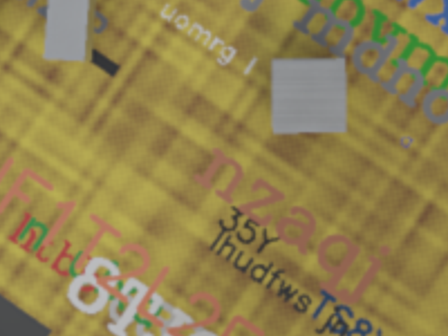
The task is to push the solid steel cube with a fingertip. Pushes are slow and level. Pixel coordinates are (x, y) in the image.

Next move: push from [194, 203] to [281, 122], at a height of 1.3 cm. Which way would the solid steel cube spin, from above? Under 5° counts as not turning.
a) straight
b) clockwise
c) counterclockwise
a
